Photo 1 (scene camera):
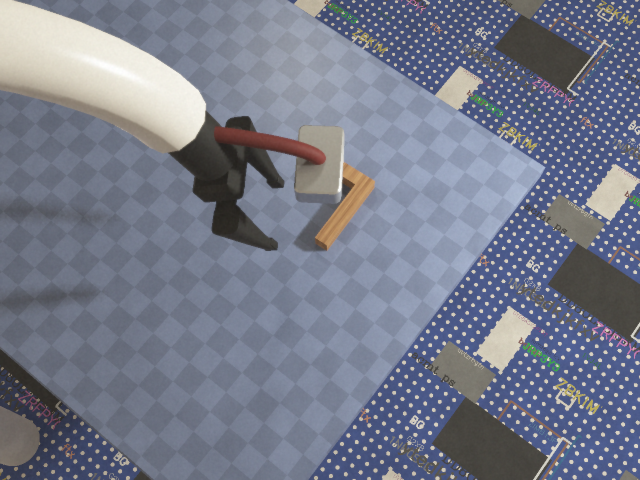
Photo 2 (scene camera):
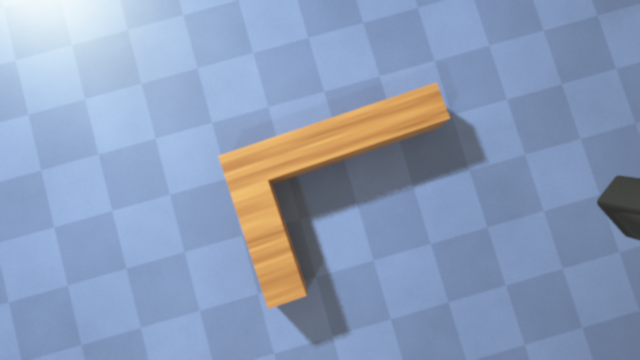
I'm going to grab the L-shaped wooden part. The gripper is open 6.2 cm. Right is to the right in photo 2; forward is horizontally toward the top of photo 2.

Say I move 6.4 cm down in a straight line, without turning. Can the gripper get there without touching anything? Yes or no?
Yes
